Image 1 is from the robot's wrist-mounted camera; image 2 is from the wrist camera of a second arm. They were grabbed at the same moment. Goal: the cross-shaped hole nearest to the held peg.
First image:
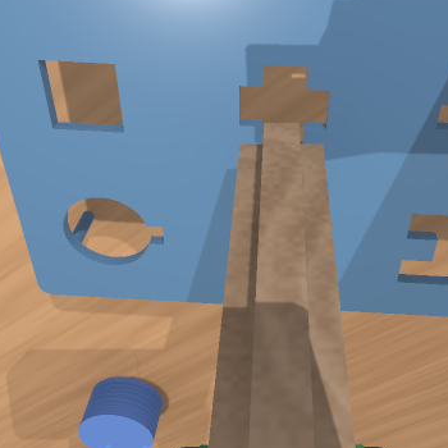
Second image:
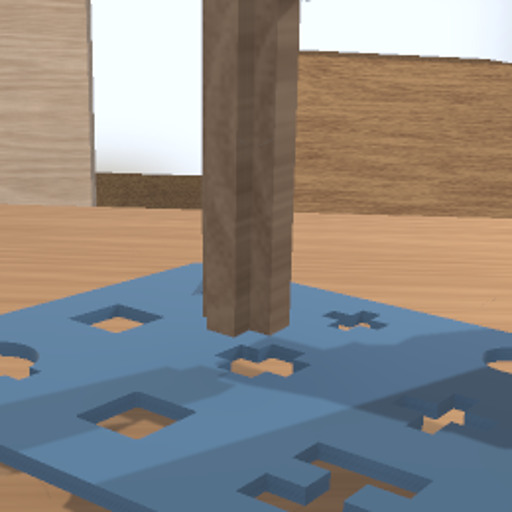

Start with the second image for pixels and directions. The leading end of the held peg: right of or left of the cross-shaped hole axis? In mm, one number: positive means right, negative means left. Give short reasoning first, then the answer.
Leading end at (245, 320), cross-shaped hole at (262, 360)
Gap along the axis ≈ 13.4 mm
Pushed straight in, it lands at (244, 368)
Its miss has a component of 17.6 px left
Scale that way ≈ 3.66 px/mm
Offset = 17.6 / 3.66 = 4.8 mm
=> -4.8
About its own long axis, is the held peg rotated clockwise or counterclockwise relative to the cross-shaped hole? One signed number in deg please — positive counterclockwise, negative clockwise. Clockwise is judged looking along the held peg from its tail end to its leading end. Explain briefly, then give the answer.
Across its leading end, its midline runs from (213, 311) to (279, 330)
Matched to the cross-shaped hole, that would run from (214, 311) to (278, 331)
So it's rolled about 2° counterclockwise
=> 2
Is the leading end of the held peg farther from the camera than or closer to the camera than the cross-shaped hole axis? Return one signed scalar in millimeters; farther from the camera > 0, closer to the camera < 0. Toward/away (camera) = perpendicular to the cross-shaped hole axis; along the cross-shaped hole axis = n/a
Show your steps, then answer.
The second image: leading end at (245, 320), cross-shaped hole at (262, 360)
The first image: leading end at (281, 158), cross-shaped hole at (283, 108)
Let g be the gap along the axis, d the offset away from the second image's camera, and s the offset to the right in the second image
s ≈ -4.8 mm
In the second image it looks 10.3 mm out along the axis: 0.94 g + 0.35 d = 10.3
In the first image it looks 13.1 mm out along the axis: 0.44 g - 0.7 d - 0.57 s = 13.1
Solving: g = 13.3 mm, d = -6.4 mm
=> -6.4
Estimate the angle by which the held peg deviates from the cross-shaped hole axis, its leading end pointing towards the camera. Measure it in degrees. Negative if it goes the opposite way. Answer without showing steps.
-4
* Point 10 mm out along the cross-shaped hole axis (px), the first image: (282, 125)
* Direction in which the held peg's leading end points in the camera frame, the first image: [0.00, -0.63, 0.78]
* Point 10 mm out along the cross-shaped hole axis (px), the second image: (263, 325)
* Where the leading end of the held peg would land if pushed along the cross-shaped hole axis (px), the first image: (283, 134)
